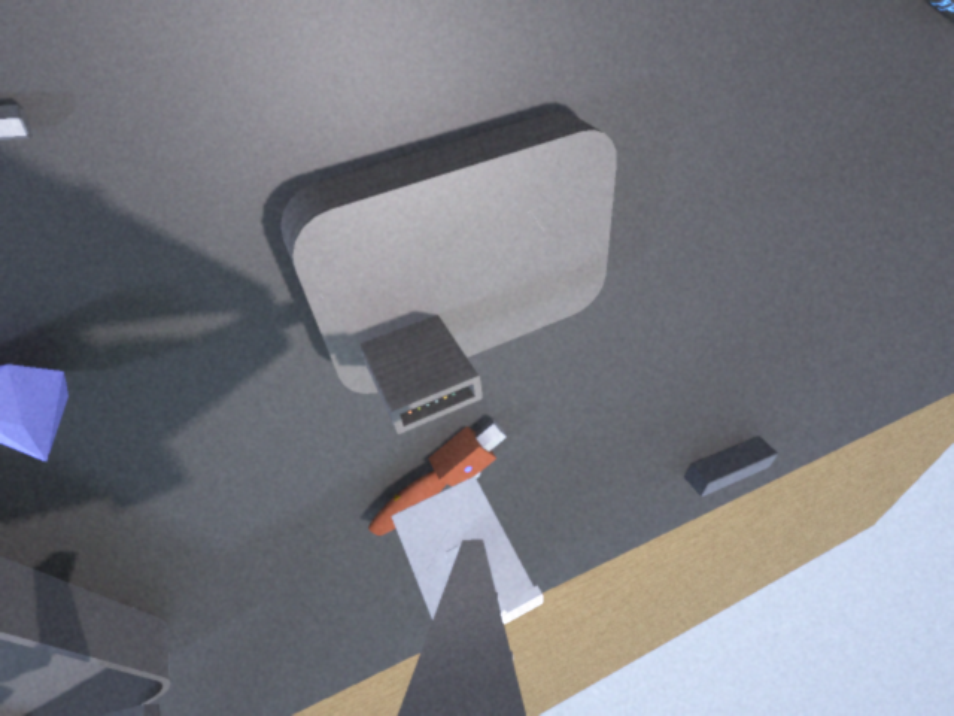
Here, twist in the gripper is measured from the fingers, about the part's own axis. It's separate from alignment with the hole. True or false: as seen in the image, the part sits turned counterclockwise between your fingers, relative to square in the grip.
True
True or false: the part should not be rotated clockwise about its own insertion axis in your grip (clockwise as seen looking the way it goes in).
False
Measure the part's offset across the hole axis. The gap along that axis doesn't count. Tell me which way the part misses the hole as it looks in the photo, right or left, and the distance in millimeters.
Left, 11.4 millimeters
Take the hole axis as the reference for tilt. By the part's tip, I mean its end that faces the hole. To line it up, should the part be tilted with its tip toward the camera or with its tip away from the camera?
Tilt it 4° with its tip away from the camera.
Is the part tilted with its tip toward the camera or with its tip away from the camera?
It's tilted 4° with its tip toward the camera.
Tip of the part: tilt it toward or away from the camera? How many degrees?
Away, 4°
